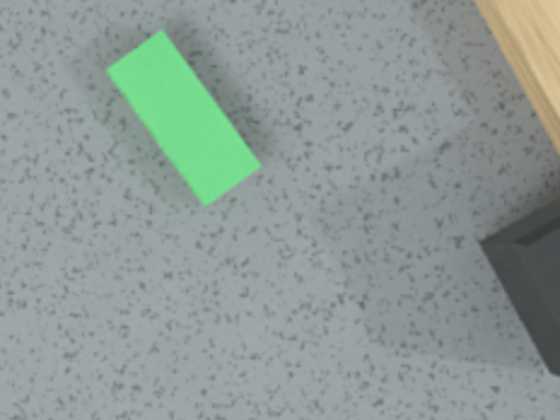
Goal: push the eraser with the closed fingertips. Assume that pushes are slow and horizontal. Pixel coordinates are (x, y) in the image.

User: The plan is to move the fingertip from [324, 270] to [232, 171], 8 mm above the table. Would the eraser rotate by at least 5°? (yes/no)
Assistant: no
